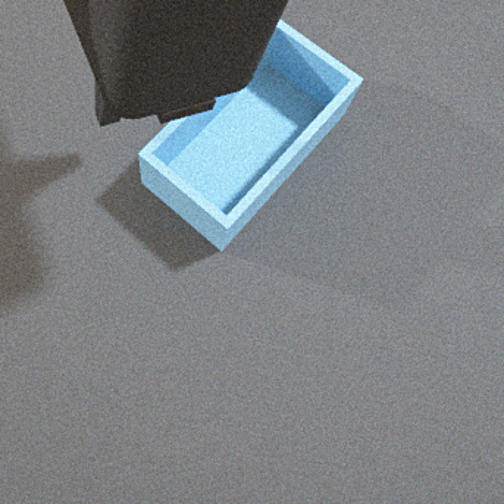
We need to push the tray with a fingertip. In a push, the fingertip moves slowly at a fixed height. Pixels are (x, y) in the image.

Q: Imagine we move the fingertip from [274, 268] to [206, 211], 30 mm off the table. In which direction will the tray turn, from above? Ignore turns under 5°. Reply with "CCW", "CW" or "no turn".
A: CW
